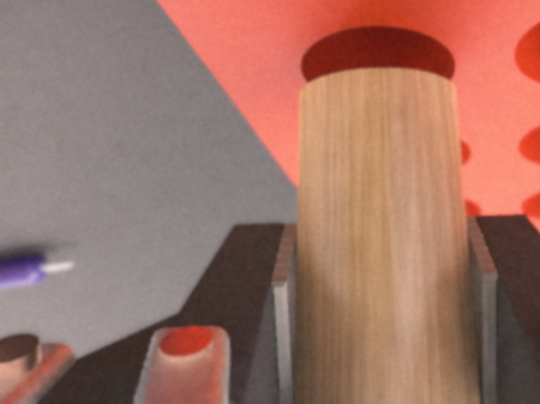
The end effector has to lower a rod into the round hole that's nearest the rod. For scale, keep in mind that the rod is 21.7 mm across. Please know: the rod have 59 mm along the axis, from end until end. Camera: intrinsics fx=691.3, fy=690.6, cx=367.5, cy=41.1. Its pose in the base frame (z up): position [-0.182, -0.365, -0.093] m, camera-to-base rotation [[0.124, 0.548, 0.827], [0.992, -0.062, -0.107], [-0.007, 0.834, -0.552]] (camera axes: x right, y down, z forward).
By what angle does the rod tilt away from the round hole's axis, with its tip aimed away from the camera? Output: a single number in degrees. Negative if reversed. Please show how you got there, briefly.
If it were straight, the rod would be seen about 61° from end-on
It's seen about 72° from end-on
Its back end leans 72 - 61 = 11° away from the camera, so its tip points toward the camera
=> -11
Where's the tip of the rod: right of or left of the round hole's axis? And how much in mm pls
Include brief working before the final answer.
Tip at (377, 95), round hole at (377, 69)
Gap along the axis ≈ 4.2 mm
Pushed straight in, it lands at (377, 69)
Its miss has a component of 0.1 px left
Scale that way ≈ 7.03 px/mm
Offset = 0.1 / 7.03 = 0.0 mm
=> 0.0 mm
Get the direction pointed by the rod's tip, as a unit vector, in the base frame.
[-0.19, -0.01, -0.98]
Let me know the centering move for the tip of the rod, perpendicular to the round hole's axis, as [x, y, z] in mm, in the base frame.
[0.0, 0.0, 0.0]
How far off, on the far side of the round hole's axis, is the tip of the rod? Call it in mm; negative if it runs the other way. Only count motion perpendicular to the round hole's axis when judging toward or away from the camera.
0.0
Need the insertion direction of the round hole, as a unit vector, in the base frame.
[0.00, 0.00, -1.00]
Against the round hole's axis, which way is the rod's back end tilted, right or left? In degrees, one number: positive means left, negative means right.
-2
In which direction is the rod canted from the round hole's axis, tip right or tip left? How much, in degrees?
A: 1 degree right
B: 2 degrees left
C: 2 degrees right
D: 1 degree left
B
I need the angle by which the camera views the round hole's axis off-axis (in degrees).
59 degrees
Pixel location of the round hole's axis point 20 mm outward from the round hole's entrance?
(378, 205)
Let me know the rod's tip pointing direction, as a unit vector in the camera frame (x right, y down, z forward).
[-0.02, -0.92, 0.39]
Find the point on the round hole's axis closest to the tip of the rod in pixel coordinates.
(377, 95)
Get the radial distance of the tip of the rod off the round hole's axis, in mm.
0.0 mm
